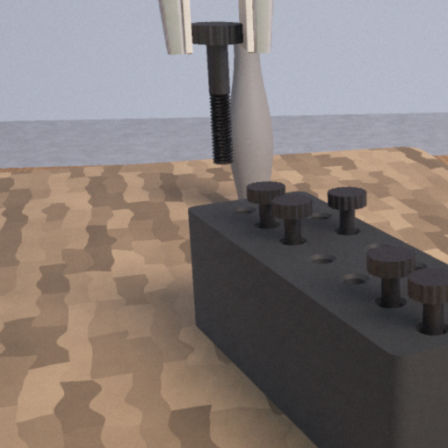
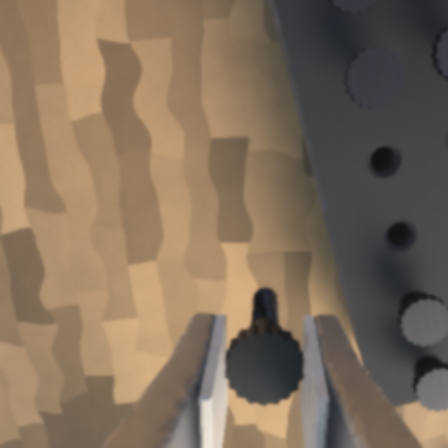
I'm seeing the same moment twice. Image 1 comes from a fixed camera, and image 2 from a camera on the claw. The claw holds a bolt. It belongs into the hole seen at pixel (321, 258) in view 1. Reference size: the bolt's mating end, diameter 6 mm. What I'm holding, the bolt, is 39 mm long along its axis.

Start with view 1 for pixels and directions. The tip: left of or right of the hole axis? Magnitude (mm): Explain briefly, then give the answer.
Tip at (223, 162), hole at (321, 258)
Gap along the axis ≈ 41.4 mm
Pushed straight in, it lands at (230, 297)
Its miss has a component of 92.2 px left
Scale that way ≈ 3.18 px/mm
Offset = 92.2 / 3.18 = 29.0 mm
Answer: left, 29.0 mm
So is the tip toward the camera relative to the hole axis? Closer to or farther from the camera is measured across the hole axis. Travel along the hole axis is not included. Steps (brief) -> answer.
View 1: tip at (223, 162), hole at (321, 258)
View 2: tip at (265, 298), hole at (384, 160)
Let g be the gap along the axis, d the offset away from view 1's camera, and s the offset to the right in view 1
s ≈ -29.0 mm
In view 1 it looks 28.1 mm out along the axis: 0.94 g + 0.34 d + 0.02 s = 28.1
In view 2 it looks 40.6 mm across the axis (down is positive): -0.9 d - 0.44 s = 40.6
Solving: g = 41.7 mm, d = -30.9 mm
Answer: yes
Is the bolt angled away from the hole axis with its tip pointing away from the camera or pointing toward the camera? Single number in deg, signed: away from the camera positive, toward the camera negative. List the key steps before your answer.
If it were straight, the bolt would be seen about 77° from end-on
It's seen about 77° from end-on
Its tail end leans 77 - 77 = 0°
Answer: 0
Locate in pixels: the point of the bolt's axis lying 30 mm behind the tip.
(217, 56)
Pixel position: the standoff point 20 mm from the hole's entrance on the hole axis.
(320, 201)
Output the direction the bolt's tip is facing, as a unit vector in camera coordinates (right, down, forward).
[-0.02, 0.95, 0.30]
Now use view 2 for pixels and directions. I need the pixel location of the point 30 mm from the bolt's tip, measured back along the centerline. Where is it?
(264, 350)
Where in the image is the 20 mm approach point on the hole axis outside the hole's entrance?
(397, 170)
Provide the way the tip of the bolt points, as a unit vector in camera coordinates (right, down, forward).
[0.00, -0.37, 0.93]
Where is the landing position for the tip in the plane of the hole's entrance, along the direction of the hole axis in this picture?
(265, 252)
